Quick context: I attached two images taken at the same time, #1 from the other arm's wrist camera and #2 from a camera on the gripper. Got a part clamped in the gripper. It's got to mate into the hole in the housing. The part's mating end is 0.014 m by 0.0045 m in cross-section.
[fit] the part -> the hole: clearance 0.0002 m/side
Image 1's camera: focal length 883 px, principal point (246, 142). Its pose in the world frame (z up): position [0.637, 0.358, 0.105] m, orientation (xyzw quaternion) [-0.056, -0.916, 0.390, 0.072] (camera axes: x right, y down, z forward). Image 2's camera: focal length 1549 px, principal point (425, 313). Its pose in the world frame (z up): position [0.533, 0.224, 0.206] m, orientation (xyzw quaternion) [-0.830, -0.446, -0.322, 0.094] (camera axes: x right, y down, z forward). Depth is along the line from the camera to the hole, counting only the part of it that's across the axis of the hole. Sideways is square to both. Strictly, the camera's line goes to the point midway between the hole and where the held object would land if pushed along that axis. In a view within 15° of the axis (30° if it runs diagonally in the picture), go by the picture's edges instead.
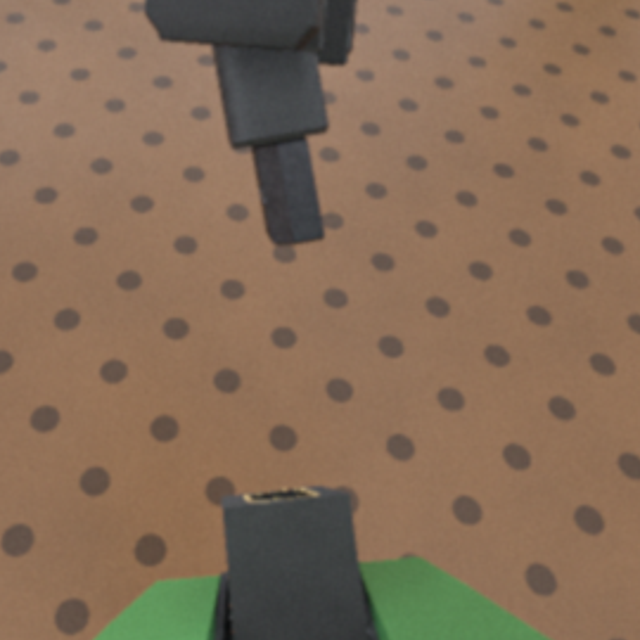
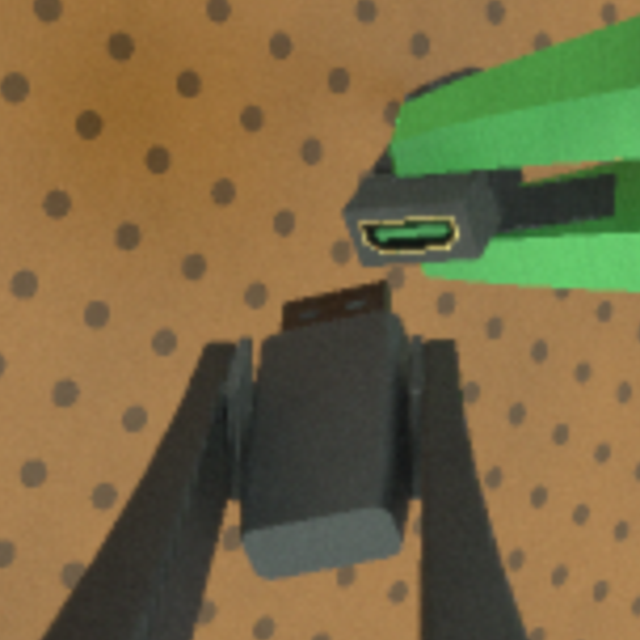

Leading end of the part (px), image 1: (293, 236)
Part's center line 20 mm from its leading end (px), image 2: (332, 403)
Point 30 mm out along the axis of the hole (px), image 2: (330, 363)

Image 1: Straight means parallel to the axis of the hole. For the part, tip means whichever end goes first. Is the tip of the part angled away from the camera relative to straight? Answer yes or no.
yes
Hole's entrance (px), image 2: (410, 235)
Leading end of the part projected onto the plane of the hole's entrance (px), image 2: (398, 211)

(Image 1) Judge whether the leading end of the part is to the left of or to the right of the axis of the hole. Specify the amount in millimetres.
4.0 mm right

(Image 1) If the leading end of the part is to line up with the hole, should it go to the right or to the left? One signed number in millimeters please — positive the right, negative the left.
-4.0
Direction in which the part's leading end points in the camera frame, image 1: [0.18, 0.98, 0.00]
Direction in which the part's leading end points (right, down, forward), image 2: [0.00, -0.61, 0.79]
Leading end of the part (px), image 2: (339, 302)
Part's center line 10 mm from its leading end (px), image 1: (274, 131)
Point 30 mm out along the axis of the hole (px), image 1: (241, 160)
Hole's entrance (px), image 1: (277, 495)
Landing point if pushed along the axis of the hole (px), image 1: (324, 489)

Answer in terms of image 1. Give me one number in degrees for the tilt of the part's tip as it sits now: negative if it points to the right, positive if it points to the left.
-3.6°

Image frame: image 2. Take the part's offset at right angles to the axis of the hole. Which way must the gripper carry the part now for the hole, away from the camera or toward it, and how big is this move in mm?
Away from the camera, 2.6 mm.

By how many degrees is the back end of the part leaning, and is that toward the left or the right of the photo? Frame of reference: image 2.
17.0°, toward the right.

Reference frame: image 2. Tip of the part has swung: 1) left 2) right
1
